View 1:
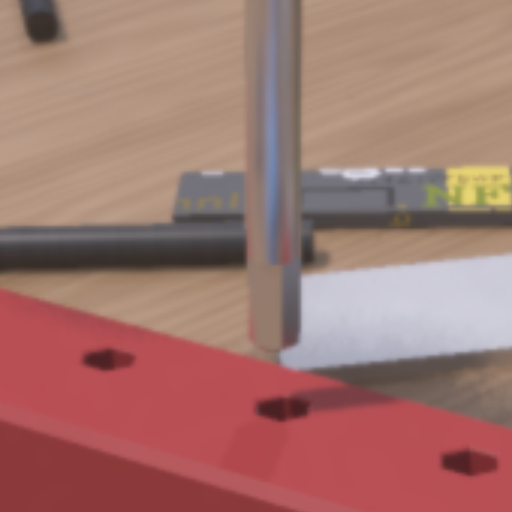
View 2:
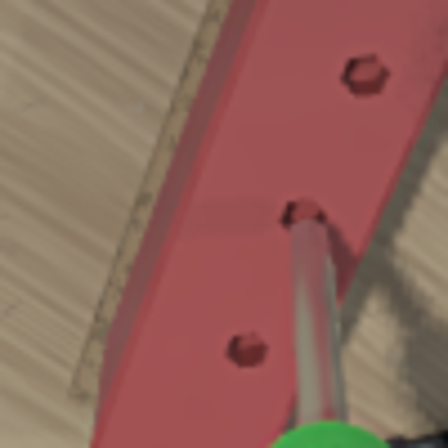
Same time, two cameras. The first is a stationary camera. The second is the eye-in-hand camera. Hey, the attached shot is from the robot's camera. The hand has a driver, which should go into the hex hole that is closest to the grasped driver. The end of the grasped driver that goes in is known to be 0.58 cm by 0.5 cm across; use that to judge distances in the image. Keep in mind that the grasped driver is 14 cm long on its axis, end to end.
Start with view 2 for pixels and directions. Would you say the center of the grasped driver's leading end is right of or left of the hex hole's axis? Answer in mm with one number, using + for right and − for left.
0.4
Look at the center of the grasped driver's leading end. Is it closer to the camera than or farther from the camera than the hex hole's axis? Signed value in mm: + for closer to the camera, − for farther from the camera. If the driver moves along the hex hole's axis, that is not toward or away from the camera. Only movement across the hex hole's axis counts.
1.0
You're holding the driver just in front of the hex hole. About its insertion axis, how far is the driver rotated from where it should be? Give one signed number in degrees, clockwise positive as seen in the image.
-19°
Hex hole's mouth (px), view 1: [282, 407]
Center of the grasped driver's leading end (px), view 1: [274, 342]
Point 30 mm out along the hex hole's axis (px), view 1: [282, 140]
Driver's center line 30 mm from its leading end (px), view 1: [273, 67]
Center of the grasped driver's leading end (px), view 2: [307, 234]
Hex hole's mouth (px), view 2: [303, 219]
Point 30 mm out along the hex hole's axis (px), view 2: [311, 315]
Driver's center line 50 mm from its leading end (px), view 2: [324, 419]
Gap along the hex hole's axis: 7.4 mm
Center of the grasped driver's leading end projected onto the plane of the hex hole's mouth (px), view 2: [305, 213]
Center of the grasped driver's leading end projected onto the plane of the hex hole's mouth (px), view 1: [274, 405]
